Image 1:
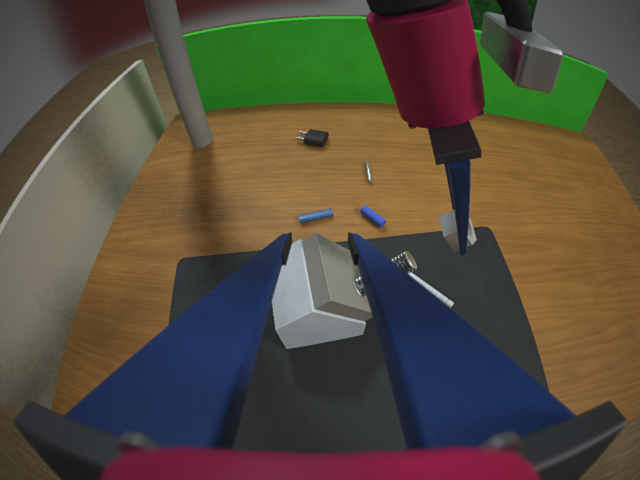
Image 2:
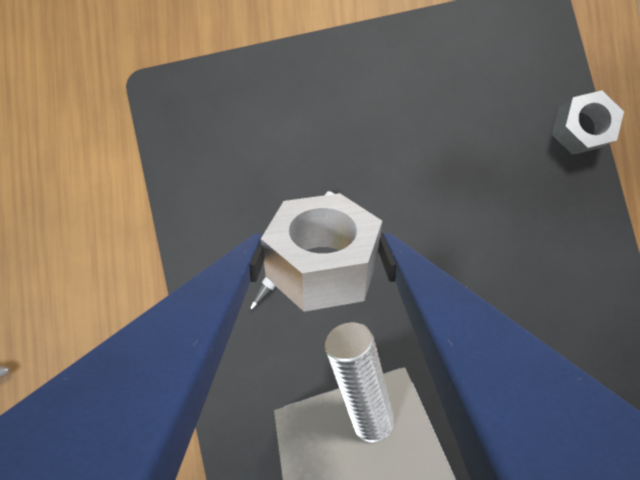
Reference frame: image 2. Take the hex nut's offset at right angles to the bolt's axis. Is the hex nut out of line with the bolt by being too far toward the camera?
Yes
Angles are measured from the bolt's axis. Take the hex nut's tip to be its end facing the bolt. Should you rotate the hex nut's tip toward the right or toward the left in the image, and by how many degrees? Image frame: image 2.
Toward the right, 12°
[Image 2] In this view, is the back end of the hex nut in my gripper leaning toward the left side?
No
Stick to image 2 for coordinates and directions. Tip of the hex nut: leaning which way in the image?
Left
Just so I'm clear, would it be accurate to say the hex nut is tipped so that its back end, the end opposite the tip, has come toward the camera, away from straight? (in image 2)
Yes
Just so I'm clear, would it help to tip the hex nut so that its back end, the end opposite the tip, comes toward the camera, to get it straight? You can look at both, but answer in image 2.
No
